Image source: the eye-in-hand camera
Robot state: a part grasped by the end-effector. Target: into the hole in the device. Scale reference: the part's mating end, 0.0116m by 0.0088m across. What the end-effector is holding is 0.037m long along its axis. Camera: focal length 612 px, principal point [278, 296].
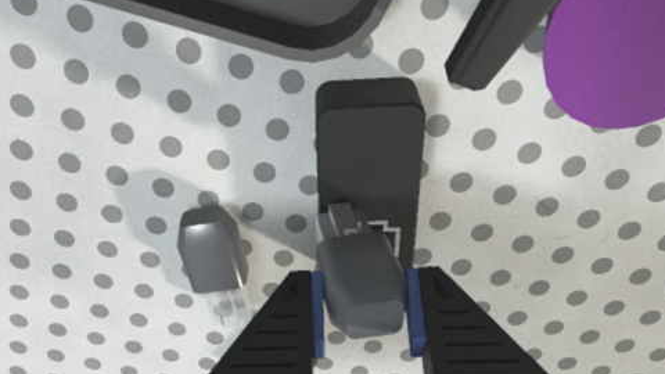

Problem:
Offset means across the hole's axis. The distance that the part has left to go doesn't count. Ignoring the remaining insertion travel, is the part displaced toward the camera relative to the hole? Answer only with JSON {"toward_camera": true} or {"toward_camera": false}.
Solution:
{"toward_camera": true}
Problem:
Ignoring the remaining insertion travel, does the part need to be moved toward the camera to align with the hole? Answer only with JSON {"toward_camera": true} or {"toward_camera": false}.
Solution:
{"toward_camera": false}
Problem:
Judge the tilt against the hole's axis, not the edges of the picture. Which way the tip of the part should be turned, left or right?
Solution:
It should be turned to the right.
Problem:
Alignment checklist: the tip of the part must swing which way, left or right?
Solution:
right
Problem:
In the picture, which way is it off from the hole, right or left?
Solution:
left
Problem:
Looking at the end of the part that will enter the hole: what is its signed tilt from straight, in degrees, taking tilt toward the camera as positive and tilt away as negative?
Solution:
2°
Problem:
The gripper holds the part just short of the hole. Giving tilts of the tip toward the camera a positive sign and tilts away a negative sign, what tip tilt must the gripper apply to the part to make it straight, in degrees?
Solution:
-2°
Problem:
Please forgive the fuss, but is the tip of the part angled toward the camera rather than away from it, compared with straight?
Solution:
Yes
